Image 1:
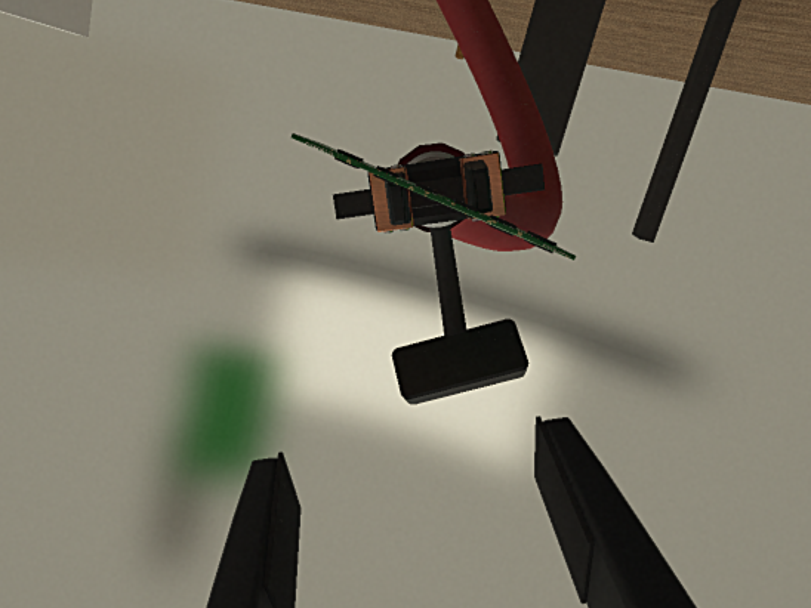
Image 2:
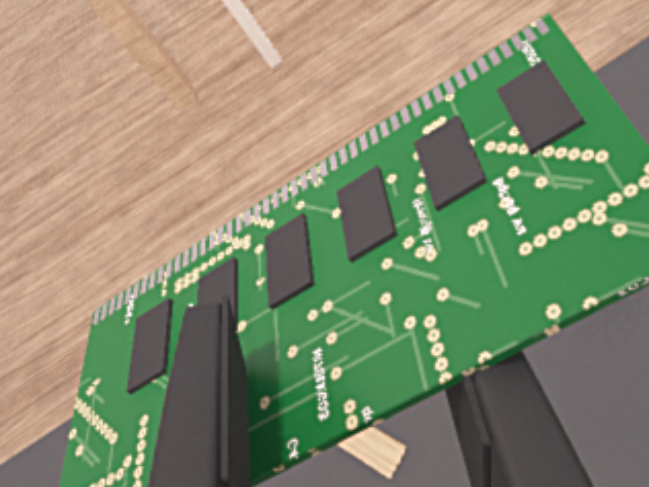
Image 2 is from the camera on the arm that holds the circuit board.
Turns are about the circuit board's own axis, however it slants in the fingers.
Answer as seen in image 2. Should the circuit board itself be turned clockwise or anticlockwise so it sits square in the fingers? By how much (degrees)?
32 degrees clockwise
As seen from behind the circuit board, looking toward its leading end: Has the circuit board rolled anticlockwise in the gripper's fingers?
Yes
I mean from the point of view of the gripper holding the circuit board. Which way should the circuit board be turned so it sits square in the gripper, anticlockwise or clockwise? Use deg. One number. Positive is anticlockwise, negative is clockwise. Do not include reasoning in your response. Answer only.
-32
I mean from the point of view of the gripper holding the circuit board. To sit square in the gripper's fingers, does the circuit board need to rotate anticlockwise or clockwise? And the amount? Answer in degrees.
32 degrees clockwise
